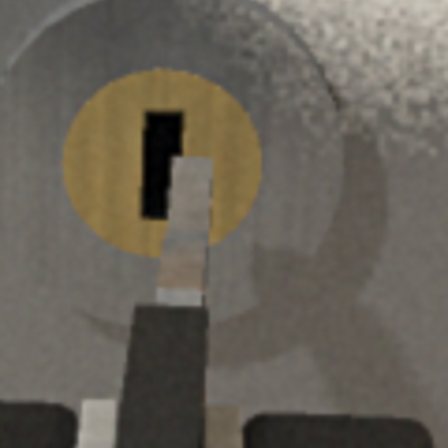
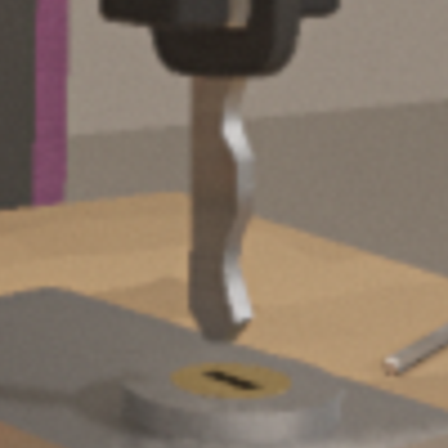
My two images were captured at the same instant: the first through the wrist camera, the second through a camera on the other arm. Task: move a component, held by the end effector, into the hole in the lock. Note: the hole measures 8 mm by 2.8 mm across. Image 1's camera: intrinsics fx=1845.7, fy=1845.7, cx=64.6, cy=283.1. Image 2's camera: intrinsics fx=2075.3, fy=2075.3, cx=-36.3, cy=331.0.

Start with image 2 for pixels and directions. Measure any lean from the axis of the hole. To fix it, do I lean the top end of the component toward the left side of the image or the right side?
Right side
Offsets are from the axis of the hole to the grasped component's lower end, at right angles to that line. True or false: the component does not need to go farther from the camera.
False
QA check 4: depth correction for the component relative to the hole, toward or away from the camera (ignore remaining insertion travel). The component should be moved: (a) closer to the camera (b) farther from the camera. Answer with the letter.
b
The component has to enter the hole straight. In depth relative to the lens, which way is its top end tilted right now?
Away from the lens
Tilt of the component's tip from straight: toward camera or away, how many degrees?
Toward, 5.1°
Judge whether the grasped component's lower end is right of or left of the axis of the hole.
Left
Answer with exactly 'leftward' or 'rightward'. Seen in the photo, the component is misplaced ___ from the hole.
leftward
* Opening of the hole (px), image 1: (162, 165)
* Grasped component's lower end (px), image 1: (193, 188)
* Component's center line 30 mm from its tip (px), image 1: (168, 437)
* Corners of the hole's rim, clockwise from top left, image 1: (143, 109), (184, 110), (180, 220), (139, 219)
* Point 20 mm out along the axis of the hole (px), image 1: (155, 280)
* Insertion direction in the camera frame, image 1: [0.07, -0.40, 0.91]
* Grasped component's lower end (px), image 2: (221, 341)
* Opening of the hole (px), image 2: (231, 380)
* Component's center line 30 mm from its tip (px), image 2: (222, 72)
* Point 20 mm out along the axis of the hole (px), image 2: (238, 208)
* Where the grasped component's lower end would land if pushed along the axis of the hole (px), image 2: (219, 384)
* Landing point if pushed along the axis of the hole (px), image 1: (193, 162)
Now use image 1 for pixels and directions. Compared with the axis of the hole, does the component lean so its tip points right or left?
Right
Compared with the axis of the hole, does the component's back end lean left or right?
Left
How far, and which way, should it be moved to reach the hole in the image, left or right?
2 mm left
